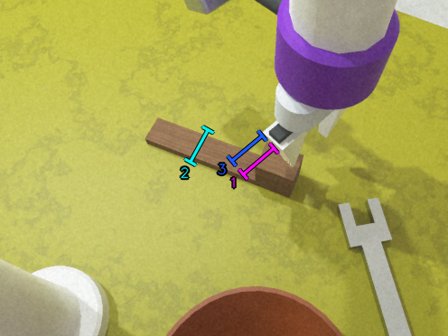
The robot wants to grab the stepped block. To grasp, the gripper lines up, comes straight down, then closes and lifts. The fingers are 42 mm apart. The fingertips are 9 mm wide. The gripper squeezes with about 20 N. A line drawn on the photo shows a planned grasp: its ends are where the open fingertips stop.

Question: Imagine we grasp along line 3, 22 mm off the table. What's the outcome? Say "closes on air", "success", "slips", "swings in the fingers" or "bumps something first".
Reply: closes on air
